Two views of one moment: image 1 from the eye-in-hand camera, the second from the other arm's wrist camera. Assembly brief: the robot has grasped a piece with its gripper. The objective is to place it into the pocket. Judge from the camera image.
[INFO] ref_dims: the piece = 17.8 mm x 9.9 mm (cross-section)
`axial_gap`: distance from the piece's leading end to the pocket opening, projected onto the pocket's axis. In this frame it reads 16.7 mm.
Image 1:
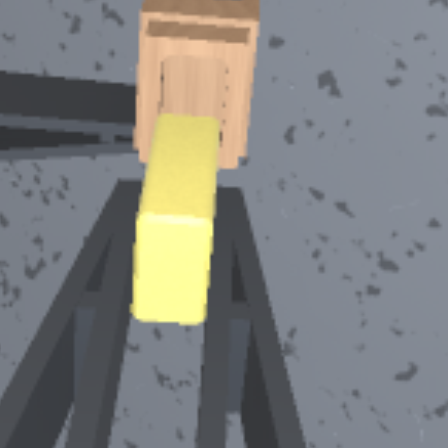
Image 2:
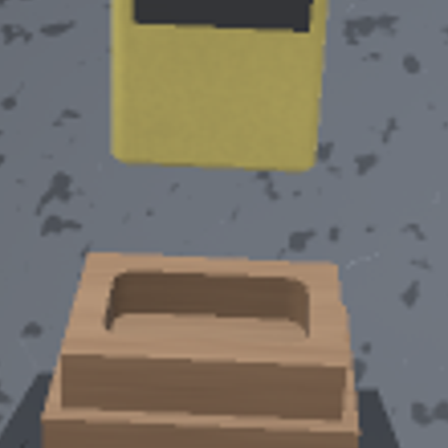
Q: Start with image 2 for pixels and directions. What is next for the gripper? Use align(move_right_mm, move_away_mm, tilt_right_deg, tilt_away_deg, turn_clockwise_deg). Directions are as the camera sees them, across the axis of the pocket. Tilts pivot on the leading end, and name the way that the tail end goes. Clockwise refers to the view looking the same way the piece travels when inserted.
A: align(0.0, 0.0, 0, 0, 0)
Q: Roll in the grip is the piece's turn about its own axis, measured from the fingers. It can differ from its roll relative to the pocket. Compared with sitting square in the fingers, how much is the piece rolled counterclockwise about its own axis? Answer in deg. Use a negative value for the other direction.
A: 0
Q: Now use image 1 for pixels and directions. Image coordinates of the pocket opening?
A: (192, 104)
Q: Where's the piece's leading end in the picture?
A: (185, 161)
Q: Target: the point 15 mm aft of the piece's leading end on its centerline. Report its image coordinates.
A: (177, 224)
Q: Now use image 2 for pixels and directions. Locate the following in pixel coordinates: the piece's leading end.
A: (215, 147)
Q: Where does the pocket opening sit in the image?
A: (209, 305)
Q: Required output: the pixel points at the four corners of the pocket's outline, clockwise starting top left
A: (115, 269), (307, 278), (311, 344), (100, 334)
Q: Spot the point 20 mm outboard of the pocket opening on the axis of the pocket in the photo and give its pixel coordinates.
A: (216, 114)
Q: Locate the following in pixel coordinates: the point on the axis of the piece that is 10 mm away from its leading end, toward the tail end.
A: (219, 43)
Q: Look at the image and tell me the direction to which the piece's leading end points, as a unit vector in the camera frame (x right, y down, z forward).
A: [-0.05, 0.92, 0.38]
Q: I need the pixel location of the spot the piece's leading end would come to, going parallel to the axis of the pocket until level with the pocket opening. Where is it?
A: (209, 305)
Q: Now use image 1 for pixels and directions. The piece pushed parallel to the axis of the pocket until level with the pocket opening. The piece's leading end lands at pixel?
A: (192, 104)
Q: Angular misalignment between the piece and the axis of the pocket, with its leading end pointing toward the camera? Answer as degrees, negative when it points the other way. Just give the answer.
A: 0
